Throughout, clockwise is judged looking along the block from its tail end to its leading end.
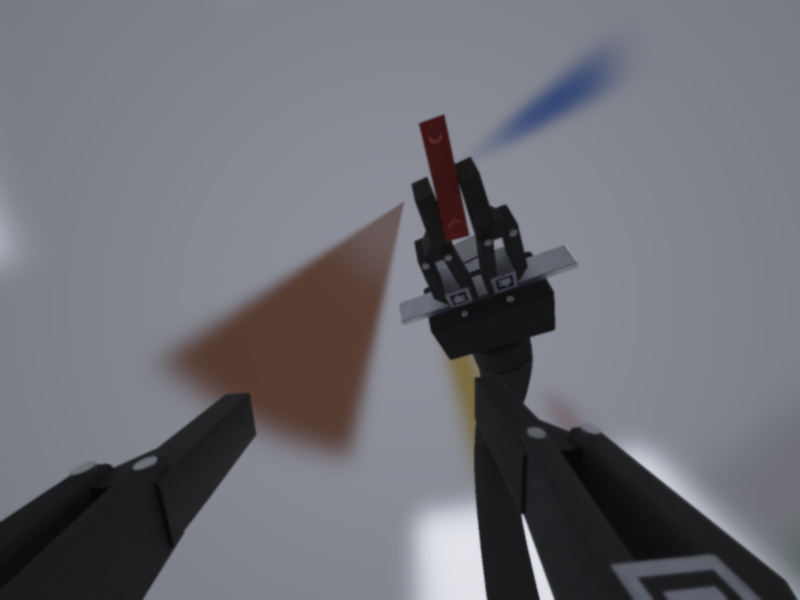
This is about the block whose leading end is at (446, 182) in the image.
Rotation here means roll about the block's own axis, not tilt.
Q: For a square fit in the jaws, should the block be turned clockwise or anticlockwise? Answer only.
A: Clockwise
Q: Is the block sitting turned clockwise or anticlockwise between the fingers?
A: Anticlockwise
